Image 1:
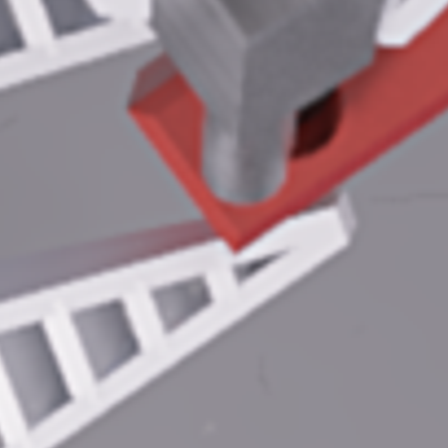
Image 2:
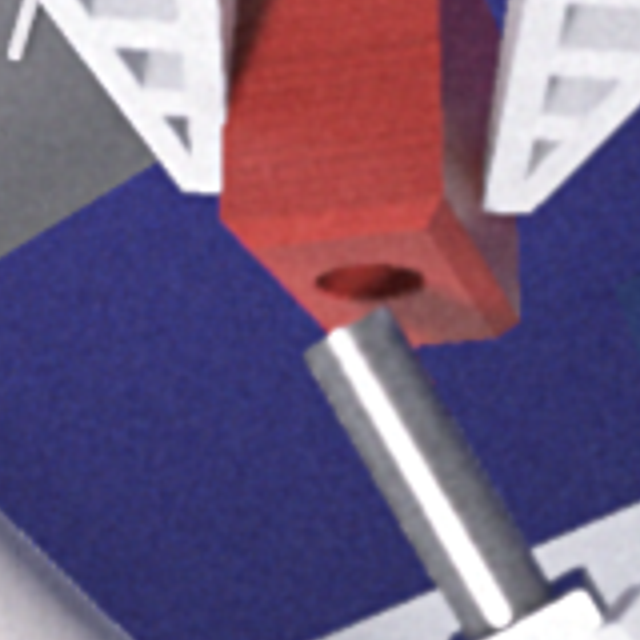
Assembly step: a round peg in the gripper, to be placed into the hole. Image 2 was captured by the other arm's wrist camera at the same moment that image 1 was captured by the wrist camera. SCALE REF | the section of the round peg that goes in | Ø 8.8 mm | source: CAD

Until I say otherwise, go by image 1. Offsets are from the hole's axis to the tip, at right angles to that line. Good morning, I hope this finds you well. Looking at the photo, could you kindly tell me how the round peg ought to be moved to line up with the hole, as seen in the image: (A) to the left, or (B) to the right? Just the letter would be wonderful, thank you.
B

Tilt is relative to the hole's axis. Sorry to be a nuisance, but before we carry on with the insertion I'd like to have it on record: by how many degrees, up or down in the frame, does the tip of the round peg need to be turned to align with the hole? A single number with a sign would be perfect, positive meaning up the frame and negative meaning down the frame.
+32°

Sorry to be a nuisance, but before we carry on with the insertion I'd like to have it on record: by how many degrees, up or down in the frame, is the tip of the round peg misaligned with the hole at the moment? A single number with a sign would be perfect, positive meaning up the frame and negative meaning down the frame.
-32°

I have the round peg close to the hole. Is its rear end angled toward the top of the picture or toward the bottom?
Top

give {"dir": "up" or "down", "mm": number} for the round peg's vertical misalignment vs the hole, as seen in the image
{"dir": "down", "mm": 4.5}

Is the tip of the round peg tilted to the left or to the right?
The tip is tilted to the left.
